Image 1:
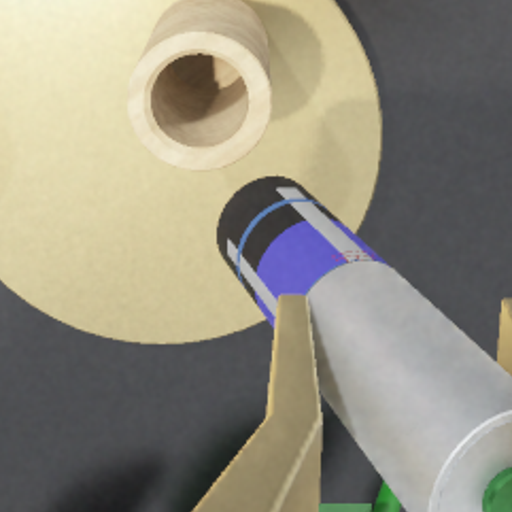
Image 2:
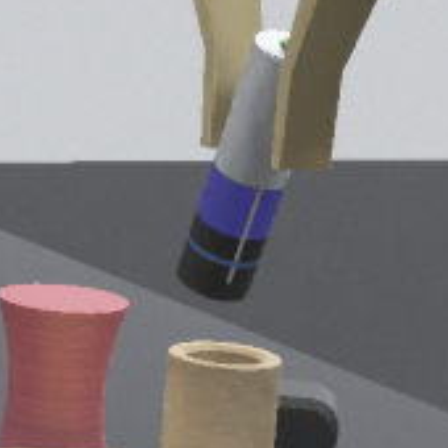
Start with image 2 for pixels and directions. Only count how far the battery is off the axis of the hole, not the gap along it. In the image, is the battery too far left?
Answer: Yes

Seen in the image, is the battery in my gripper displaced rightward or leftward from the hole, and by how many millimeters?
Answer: Leftward, 4.7 mm

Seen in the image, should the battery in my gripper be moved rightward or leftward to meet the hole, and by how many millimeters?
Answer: Rightward, 4.7 mm

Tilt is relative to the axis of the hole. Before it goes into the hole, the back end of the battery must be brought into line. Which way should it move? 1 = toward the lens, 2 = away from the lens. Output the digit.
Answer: 2

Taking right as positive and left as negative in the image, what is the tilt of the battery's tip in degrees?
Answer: -12.6°

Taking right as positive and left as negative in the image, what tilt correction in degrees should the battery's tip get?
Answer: 12.6°

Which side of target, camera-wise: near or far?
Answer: Near.
